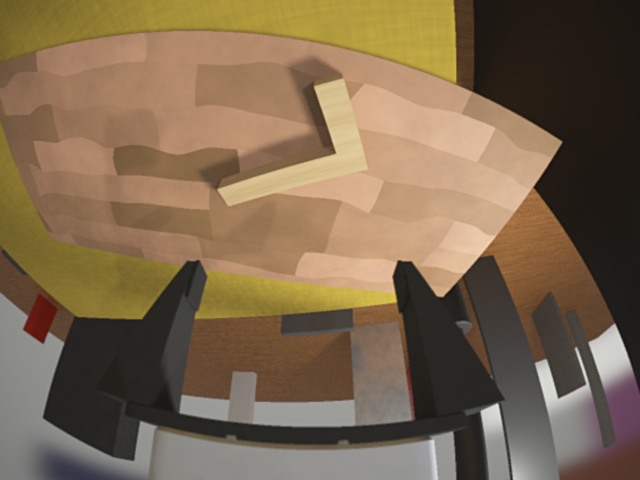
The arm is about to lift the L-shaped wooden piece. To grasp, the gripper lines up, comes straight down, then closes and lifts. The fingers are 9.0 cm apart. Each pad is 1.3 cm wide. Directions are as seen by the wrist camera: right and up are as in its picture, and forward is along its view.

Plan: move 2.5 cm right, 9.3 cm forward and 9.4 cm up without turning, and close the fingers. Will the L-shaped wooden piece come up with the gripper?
Yes

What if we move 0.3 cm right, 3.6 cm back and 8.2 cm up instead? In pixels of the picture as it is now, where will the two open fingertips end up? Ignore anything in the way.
(189, 69) and (415, 63)

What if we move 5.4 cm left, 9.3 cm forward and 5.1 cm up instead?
(190, 195) and (295, 191)
